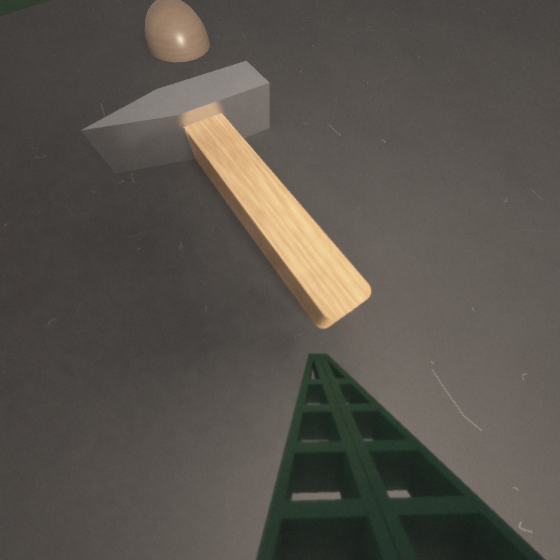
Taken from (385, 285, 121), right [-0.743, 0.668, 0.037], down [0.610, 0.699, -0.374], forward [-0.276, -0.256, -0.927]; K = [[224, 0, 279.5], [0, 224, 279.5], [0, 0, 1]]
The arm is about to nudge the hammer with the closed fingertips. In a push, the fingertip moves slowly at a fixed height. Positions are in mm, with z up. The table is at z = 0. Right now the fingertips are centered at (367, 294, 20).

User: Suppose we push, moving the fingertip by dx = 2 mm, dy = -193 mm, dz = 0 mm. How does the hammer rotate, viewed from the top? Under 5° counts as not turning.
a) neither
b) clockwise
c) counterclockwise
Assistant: b

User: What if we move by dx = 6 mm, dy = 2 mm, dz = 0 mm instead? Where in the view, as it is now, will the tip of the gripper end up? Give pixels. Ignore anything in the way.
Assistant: (309, 371)
